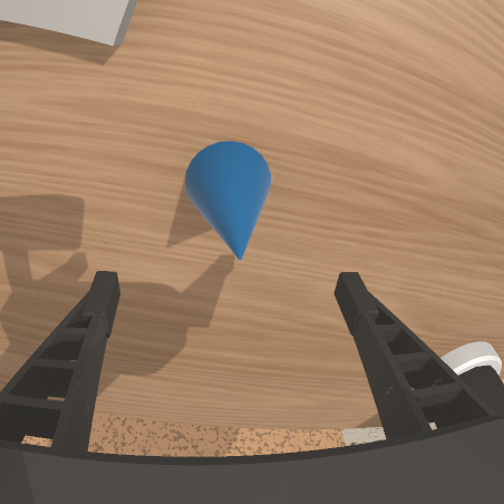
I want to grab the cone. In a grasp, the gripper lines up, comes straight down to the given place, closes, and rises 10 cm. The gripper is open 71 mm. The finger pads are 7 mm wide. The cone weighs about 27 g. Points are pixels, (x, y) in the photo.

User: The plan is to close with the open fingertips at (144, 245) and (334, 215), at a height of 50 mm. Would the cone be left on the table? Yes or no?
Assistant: No
